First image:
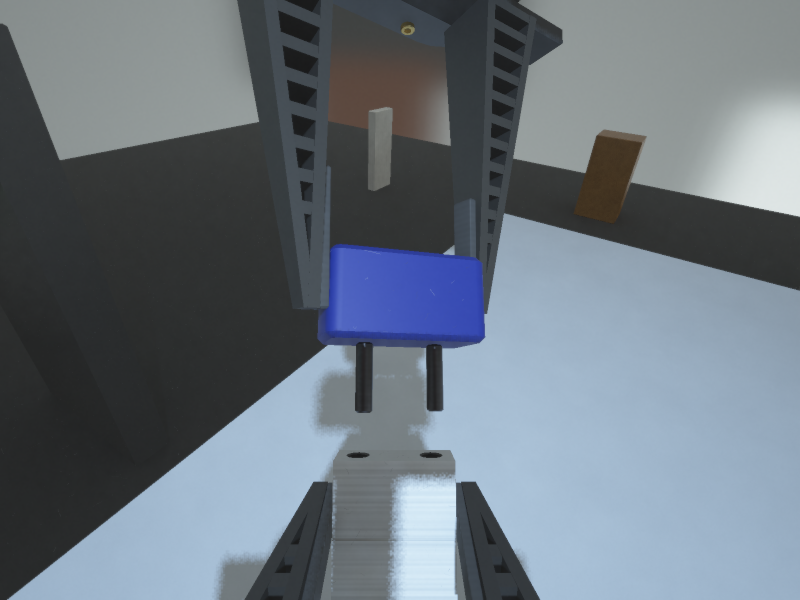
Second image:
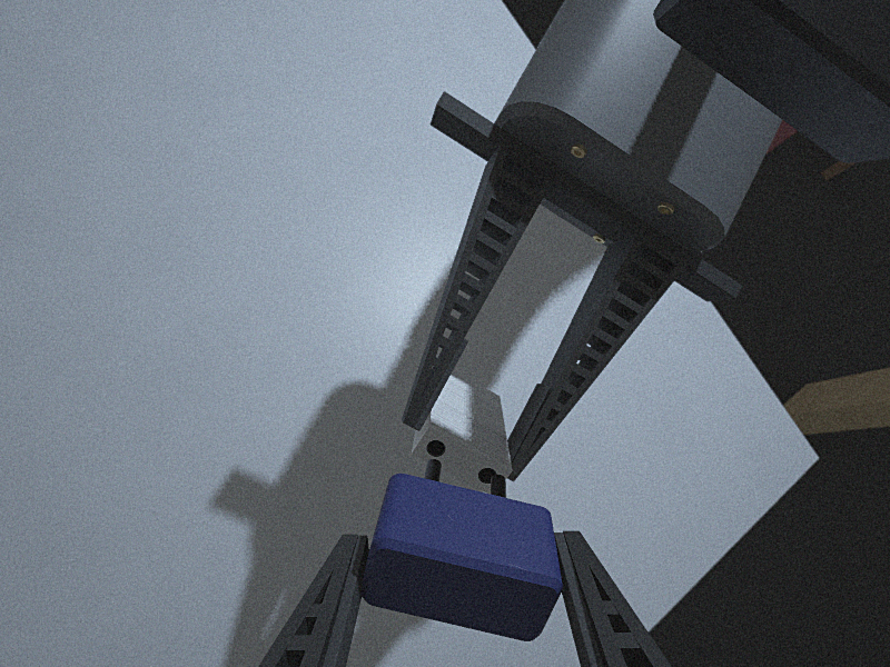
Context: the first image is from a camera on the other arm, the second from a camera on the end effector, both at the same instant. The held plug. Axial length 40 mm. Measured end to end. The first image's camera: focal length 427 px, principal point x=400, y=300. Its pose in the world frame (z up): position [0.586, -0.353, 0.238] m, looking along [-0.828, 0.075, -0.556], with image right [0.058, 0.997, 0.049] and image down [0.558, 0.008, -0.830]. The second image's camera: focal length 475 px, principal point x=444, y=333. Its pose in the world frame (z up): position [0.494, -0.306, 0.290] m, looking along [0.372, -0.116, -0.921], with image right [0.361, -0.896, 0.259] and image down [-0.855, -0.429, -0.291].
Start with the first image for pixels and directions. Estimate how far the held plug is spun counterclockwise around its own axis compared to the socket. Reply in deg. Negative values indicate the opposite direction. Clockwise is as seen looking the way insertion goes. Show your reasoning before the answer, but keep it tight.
Across its tip, its midline runs from x=355, y=412 to x=442, y=411
Matched to the socket, that would run from x=354, y=412 to x=446, y=411
So it's rolled about 17° counterclockwise
So: 17

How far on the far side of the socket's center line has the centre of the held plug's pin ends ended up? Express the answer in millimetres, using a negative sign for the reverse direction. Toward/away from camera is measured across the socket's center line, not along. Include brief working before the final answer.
The first image: tip at x=400, y=411, socket at x=394, y=455
The second image: tip at x=466, y=471, socket at x=462, y=462
Let g be the gap along the axis, d the offset away from the first image's camera, and s the offset to the right in the first image
s ≈ 1.5 mm
In the first image it looks 10.3 mm out along the axis: 0.97 g + 0.24 d = 10.3
In the second image it looks 2.6 mm out along the axis: 0.56 g + 0.71 d - 0.43 s = 2.6
Solving: g = 11.8 mm, d = -4.7 mm
So: -4.7

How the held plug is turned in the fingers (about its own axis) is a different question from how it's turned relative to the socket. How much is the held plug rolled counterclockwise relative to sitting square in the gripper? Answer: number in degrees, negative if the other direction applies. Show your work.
Across its tip, its midline runs from x=355, y=412 to x=442, y=411
Square in the fingers, that would run from x=359, y=413 to x=436, y=410
So it's rolled about 15° clockwise
So: -15

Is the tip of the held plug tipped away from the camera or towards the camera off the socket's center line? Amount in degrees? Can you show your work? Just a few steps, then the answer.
If it were straight, the held plug would be seen about 81° from end-on
It's seen about 87° from end-on
Its rear end leans 87 - 81 = 6° away from the camera, so its tip points towards the camera
So: towards, 6 degrees

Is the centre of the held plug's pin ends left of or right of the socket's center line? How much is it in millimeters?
right, 1.5 mm
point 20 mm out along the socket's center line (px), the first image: x=394, y=377
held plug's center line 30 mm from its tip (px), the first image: x=400, y=296
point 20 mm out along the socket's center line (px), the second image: x=462, y=504
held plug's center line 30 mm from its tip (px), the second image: x=460, y=558
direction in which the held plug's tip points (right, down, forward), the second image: [0.08, -0.40, 0.91]
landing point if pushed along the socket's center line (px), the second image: x=465, y=448
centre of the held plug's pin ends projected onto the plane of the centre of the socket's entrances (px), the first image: x=400, y=460
